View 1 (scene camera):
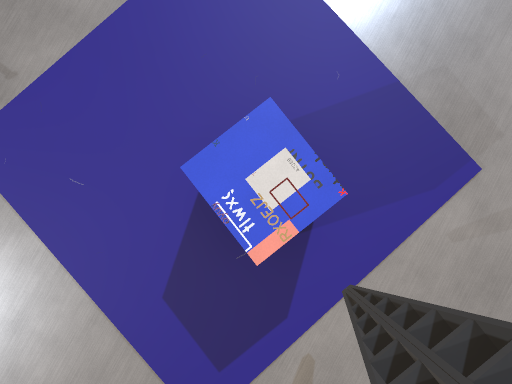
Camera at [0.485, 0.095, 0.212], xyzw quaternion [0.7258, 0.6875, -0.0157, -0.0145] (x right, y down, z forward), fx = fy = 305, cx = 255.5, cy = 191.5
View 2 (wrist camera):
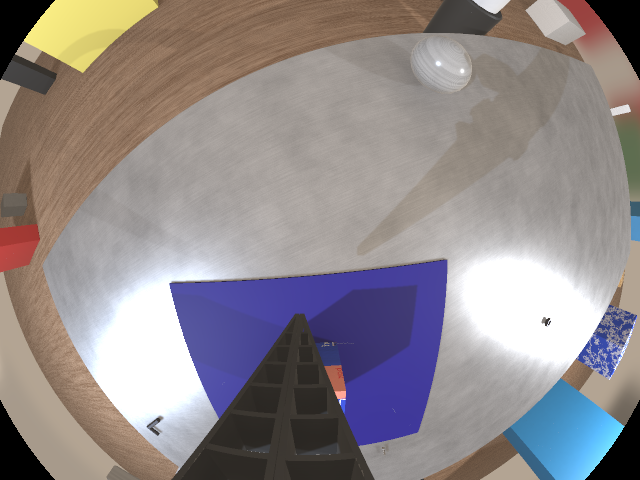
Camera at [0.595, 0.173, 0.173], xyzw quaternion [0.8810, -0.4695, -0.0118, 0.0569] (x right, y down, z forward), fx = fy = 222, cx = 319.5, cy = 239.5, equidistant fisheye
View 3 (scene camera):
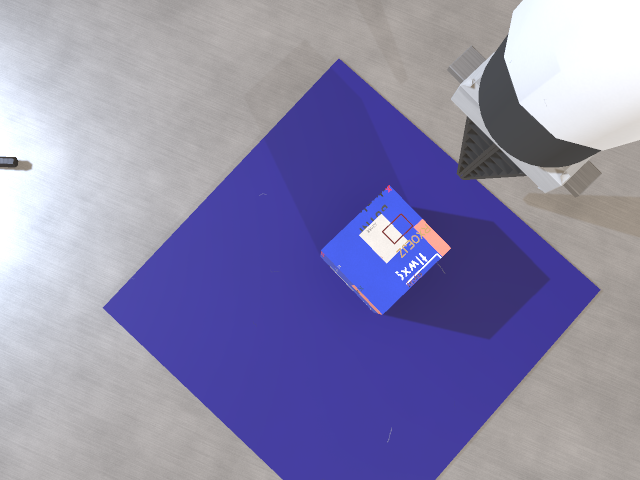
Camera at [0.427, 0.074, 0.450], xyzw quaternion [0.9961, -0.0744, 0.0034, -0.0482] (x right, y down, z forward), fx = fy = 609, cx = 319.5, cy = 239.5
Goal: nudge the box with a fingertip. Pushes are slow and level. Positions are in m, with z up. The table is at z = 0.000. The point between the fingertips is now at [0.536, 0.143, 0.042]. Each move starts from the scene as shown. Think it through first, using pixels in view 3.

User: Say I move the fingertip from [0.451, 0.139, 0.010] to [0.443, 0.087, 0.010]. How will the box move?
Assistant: Center of mass: [381, 252]
Path: [339, 205] to [338, 277]
Looking along the push, its line passes 0.028 m right of the center of mass.
Pushing on the right turns it counterclockwise.
Answer: It slides, and turns counterclockwise by about 35° (seen from above).

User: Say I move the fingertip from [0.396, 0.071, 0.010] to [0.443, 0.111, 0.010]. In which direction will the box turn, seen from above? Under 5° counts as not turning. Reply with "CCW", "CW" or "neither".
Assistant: Center of mass: [381, 252]
Path: [277, 308] to [333, 244]
Looking along the push, its line passes 0.029 m left of the center of mass.
Pushing on the left turns it clockwise.
Answer: CW

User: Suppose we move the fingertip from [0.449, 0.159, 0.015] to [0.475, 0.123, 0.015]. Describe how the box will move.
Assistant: Center of mass: [381, 252]
Path: [331, 177] to [375, 222]
Looking along the push, its line passes 0.015 m left of the center of mass.
Pushing on the left turns it clockwise.
Answer: It slides, and turns clockwise by about 10° (seen from above).

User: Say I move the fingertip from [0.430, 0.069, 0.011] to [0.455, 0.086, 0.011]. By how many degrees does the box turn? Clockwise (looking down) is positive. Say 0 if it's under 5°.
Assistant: Center of mass: [381, 252]
Path: [325, 305] to [356, 276]
The line of the push goes through the center of mass.
That leaves almost no lever to turn it.
Answer: 0

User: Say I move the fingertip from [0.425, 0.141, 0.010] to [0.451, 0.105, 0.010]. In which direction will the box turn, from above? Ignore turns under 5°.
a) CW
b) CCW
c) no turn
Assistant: Center of mass: [381, 252]
Path: [304, 208] to [345, 251]
Looking along the push, its line passes 0.015 m right of the center of mass.
Pushing on the right turns it counterclockwise.
Answer: b

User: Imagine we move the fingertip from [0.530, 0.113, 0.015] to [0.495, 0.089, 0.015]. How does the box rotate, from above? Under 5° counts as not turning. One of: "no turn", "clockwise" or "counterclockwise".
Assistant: Center of mass: [381, 252]
Path: [452, 223] to [411, 264]
Looking along the push, its line passes 0.021 m left of the center of mass.
Pushing on the left turns it clockwise.
Answer: clockwise
